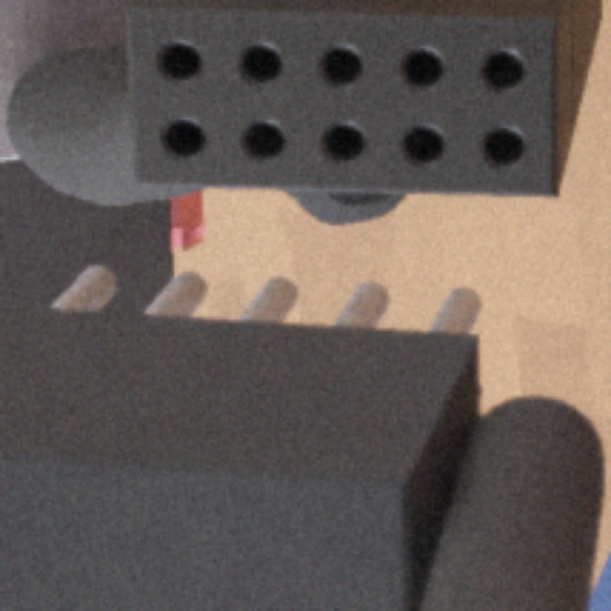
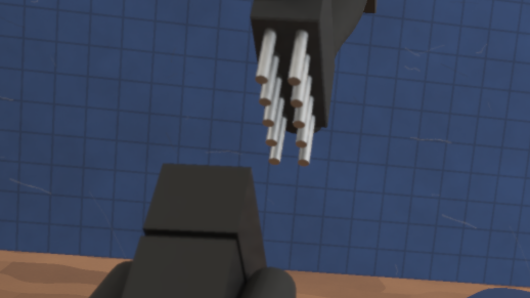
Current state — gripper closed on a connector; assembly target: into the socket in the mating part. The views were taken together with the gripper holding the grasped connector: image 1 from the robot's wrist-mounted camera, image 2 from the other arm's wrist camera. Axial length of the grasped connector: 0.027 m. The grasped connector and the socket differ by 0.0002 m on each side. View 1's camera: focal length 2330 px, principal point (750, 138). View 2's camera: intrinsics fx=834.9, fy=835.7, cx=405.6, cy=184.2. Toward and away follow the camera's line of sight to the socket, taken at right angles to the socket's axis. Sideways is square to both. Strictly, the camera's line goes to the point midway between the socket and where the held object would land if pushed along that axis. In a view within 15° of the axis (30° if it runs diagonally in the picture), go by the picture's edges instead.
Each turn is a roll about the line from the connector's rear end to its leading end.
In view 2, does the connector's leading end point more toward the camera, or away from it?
toward
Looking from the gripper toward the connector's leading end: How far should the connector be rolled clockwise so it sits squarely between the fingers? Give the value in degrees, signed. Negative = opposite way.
0
